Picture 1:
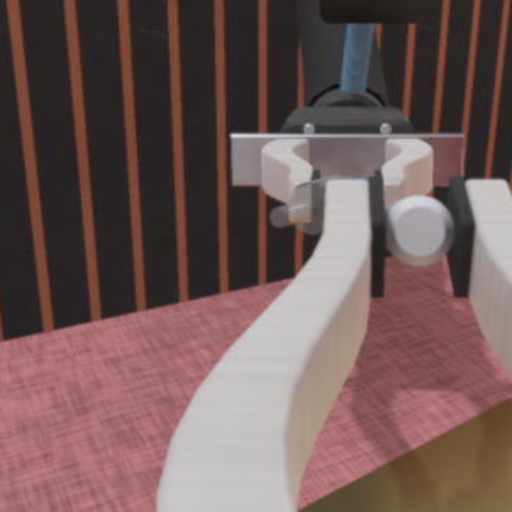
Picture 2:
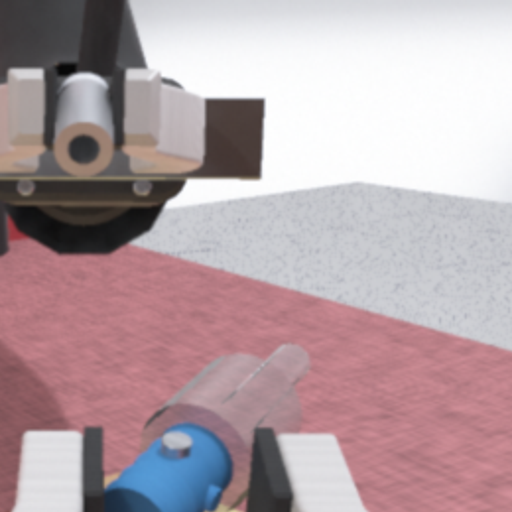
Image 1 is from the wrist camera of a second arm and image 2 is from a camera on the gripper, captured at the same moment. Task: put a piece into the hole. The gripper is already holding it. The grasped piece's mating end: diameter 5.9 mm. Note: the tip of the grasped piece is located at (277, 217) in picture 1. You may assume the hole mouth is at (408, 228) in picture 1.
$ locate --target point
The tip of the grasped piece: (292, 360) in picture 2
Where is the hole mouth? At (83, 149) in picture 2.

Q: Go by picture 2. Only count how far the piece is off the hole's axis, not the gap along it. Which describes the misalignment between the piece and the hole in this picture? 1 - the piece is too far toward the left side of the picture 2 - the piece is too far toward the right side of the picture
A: 2
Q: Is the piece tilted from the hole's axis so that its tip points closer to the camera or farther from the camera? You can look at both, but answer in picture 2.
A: farther
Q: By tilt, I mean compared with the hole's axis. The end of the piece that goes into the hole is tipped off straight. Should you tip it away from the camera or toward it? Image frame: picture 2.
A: toward
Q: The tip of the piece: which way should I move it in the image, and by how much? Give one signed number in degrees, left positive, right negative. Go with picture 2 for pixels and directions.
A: 29°
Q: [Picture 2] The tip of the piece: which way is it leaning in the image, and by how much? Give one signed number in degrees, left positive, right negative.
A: -29°
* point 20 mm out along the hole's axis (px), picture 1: (401, 226)
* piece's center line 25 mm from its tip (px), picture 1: (324, 204)
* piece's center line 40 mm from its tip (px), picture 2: (173, 482)
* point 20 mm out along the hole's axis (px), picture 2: (83, 200)
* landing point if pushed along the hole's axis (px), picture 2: (246, 142)
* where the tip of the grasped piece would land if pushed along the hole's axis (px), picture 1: (245, 219)
